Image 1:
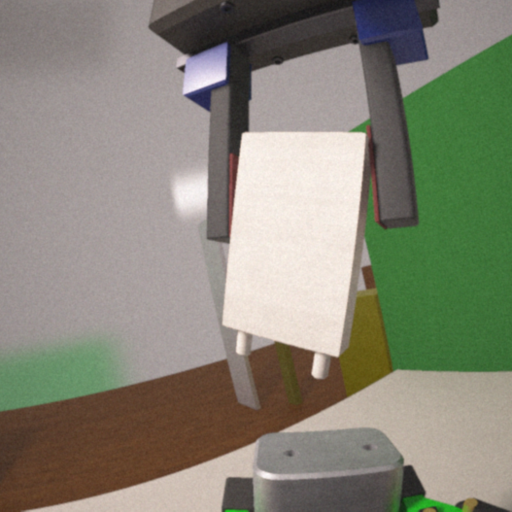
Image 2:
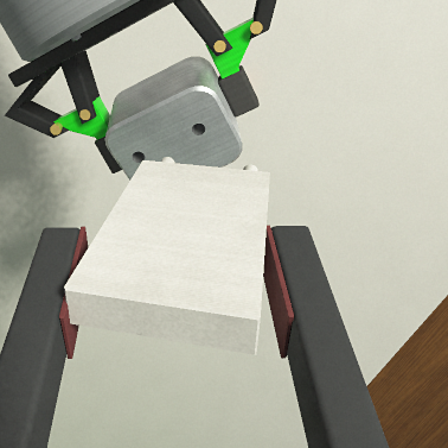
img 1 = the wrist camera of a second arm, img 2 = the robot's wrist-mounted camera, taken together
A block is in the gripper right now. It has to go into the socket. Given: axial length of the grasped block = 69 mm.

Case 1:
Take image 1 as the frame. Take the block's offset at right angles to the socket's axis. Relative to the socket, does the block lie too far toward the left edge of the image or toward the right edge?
It lies too far toward the left edge.
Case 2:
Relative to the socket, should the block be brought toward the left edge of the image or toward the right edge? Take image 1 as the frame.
It should be brought toward the right edge.
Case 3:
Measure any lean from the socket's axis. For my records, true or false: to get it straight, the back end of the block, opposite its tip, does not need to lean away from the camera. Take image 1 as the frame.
False
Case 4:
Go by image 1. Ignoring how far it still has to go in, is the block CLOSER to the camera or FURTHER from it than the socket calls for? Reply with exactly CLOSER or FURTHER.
CLOSER
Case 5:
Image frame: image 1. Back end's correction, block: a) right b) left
b
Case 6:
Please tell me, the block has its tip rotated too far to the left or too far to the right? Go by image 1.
Too far to the left.
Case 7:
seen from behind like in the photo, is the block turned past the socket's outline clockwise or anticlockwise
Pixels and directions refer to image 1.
clockwise
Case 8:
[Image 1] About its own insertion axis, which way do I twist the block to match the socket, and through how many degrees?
Counterclockwise, through 28 degrees.
